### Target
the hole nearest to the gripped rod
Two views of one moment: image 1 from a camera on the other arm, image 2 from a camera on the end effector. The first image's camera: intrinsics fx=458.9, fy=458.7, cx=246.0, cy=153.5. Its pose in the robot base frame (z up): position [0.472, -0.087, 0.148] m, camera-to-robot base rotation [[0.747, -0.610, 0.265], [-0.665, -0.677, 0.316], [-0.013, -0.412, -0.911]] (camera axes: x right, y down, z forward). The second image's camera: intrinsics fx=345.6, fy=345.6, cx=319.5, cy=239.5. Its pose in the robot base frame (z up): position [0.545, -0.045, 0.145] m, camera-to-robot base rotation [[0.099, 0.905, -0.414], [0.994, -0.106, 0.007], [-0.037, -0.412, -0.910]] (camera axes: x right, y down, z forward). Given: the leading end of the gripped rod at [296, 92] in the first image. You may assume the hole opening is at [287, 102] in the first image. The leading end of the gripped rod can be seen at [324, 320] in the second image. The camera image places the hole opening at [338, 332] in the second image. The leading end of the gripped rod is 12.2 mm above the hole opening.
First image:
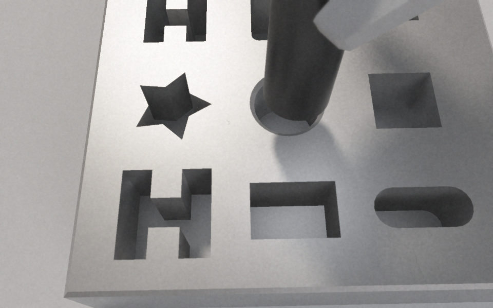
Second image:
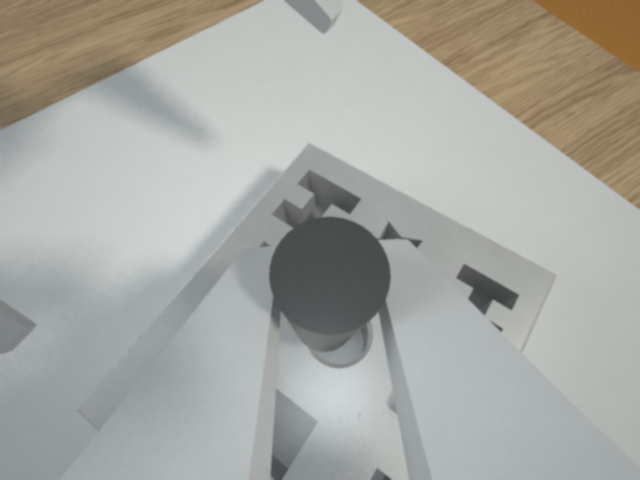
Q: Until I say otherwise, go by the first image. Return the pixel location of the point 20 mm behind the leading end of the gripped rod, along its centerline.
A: [306, 40]

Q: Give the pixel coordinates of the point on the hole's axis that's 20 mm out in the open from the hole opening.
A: [292, 62]

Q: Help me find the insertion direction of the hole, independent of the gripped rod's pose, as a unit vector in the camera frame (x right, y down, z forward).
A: [0.01, 0.41, 0.91]

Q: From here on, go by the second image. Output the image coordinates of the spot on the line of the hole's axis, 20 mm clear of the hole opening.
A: [339, 319]

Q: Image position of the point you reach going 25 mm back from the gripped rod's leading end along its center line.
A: [325, 305]

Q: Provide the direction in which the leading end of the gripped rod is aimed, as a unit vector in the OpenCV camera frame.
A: [0.00, 0.35, 0.94]

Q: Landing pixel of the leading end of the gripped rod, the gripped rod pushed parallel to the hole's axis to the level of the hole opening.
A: [325, 327]

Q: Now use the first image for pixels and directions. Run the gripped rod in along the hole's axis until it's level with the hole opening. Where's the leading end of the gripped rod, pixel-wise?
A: [292, 115]

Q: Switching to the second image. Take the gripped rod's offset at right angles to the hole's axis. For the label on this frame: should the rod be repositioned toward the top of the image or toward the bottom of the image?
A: Bottom

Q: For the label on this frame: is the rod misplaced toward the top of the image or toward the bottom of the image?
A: Top

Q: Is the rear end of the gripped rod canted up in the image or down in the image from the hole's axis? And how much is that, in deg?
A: 4 degrees down

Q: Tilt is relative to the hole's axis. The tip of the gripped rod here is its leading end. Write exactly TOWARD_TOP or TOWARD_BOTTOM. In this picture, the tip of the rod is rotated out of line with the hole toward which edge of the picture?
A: TOWARD_TOP

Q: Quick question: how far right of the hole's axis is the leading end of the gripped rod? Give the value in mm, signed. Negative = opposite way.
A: -4

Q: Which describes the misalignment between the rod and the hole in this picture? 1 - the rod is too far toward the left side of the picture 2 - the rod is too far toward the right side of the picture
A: 1

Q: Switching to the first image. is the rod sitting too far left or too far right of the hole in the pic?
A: too far right

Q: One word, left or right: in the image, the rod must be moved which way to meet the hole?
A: left
